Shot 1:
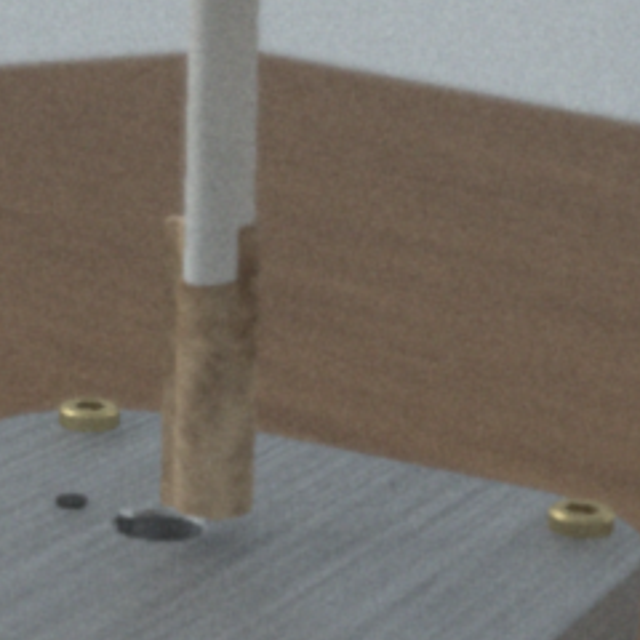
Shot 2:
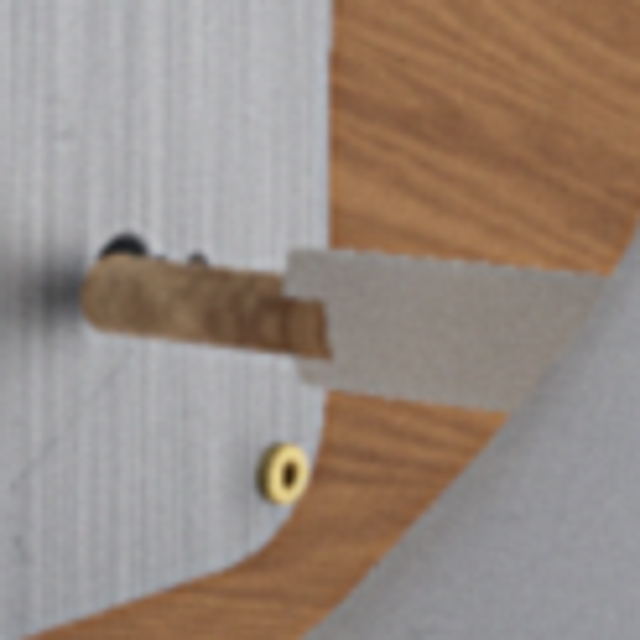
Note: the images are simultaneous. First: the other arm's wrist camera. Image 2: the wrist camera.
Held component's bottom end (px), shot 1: (213, 507)
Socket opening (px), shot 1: (160, 525)
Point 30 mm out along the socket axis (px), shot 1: (181, 39)
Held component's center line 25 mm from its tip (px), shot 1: (222, 99)
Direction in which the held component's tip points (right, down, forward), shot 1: [-0.04, 0.97, 0.23]
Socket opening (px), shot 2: (125, 278)
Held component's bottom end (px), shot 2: (106, 293)
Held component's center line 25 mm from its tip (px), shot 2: (452, 333)
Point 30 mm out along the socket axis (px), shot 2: (526, 320)
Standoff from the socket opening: 2 mm
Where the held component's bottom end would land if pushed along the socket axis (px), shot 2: (86, 291)
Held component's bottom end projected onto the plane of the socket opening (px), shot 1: (212, 534)
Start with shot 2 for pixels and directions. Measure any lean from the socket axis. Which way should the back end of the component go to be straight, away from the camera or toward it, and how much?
Toward the camera, 2.1 degrees.
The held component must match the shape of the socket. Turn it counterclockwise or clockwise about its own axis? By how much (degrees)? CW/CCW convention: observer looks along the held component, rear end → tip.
Clockwise, 14.1 deg
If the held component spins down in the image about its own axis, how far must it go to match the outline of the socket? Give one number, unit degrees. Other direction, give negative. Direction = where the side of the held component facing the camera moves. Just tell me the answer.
-14.1
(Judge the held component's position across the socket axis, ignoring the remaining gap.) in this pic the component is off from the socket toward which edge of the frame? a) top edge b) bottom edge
b
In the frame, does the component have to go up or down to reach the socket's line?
It has to go up in the frame.
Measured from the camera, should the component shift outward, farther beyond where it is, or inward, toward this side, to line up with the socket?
Outward
